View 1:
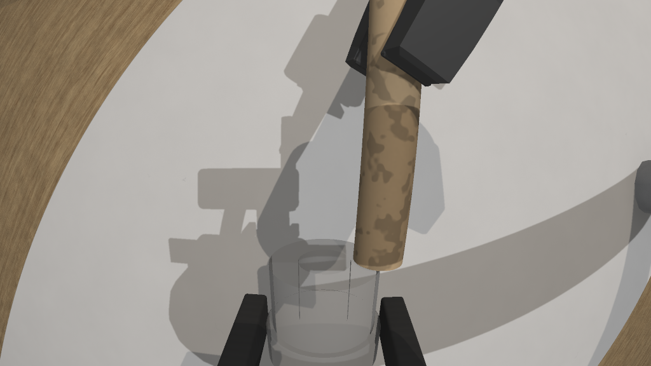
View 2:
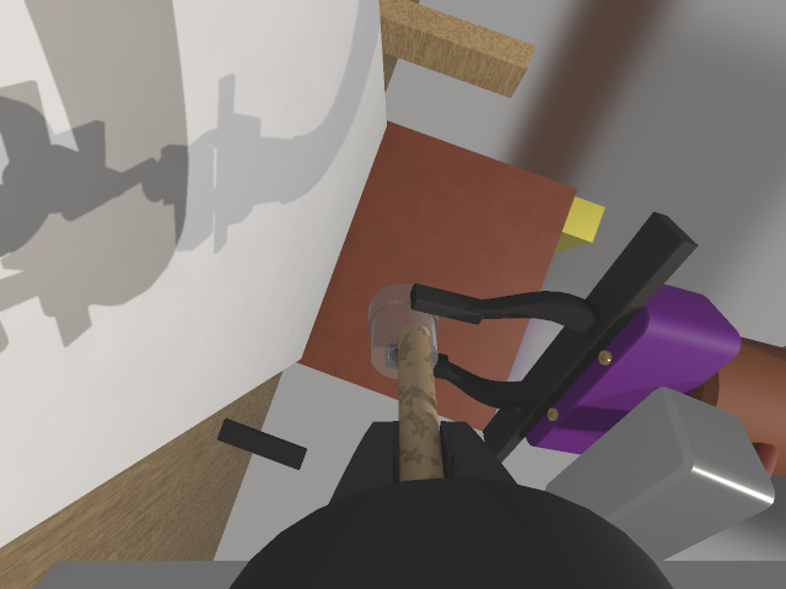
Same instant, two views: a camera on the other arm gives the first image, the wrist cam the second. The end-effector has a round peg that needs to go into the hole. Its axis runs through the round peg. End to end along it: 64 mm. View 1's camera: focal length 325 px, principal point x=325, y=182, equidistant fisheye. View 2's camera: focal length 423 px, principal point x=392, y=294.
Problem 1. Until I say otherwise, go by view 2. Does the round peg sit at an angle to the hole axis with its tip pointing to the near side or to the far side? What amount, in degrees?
2° to the far side

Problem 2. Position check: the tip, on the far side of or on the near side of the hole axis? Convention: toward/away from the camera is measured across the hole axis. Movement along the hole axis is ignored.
Near side

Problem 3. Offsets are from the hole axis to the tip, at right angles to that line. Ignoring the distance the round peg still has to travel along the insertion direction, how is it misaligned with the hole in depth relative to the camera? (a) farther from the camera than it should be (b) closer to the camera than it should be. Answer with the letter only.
b
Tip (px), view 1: x=377, y=259
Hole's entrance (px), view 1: x=324, y=261
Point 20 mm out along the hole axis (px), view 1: x=326, y=162
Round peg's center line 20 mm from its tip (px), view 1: x=388, y=161
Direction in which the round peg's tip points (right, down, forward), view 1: [-0.05, 0.97, 0.23]
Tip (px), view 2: x=413, y=336
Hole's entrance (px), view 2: x=404, y=357
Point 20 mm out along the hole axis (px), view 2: x=405, y=408
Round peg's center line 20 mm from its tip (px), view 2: x=416, y=385
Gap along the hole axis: 0.3 mm
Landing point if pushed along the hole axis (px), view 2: x=413, y=335
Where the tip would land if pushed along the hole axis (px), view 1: x=377, y=260
